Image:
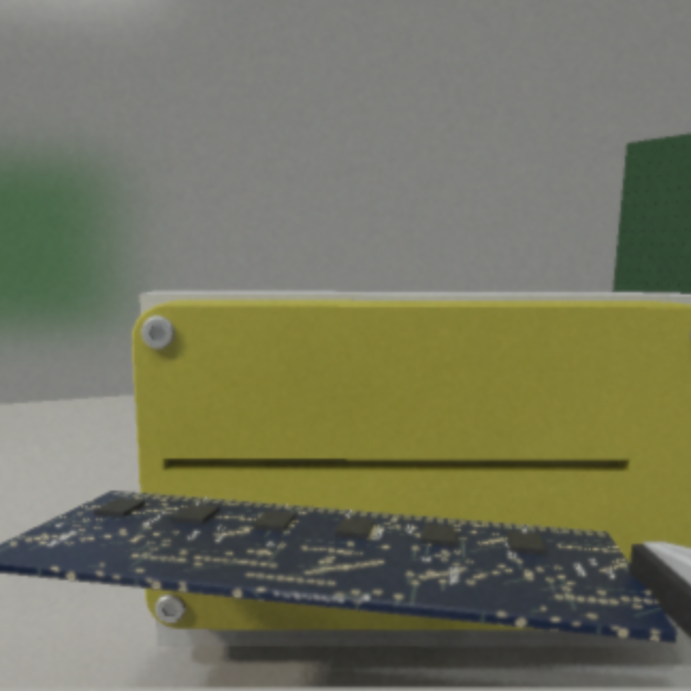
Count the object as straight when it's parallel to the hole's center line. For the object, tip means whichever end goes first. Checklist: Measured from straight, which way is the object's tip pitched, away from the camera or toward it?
The tip is pitched 7° away from the camera.
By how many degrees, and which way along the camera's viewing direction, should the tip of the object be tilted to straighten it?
7° toward the camera
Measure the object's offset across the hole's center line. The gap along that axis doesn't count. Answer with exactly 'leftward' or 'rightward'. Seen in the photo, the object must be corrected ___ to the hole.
rightward
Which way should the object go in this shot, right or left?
It should go right.
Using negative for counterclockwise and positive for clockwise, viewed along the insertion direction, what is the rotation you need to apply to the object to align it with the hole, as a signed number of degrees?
-2°
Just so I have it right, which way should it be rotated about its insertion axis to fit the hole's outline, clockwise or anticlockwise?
Anticlockwise
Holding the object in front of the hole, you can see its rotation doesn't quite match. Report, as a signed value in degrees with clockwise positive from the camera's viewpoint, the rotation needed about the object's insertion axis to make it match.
-2 degrees
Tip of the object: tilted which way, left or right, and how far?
9° to the right
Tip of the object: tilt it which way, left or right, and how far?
9° to the left
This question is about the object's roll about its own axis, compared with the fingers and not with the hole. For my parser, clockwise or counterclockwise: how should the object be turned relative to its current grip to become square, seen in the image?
counterclockwise
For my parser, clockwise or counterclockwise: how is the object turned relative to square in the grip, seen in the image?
clockwise
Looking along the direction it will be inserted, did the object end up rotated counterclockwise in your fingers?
No
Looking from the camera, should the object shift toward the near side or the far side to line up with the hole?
Near side
